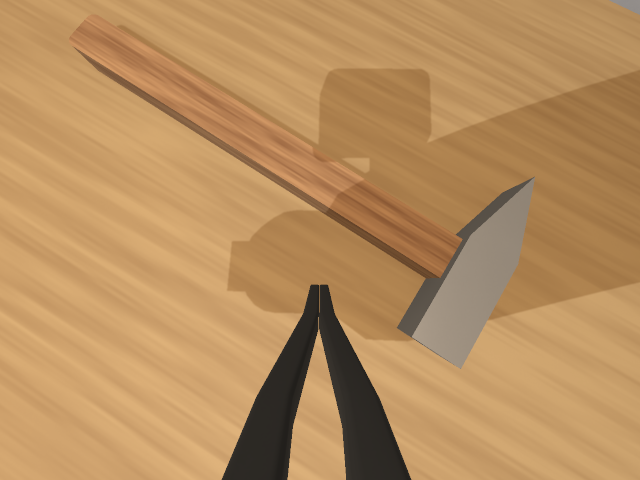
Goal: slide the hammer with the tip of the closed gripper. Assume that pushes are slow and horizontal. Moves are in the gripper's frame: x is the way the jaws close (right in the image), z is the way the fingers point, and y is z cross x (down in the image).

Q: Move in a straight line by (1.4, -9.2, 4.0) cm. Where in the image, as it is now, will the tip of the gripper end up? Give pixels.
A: (347, 106)

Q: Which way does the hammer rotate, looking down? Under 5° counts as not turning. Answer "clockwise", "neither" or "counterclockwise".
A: clockwise
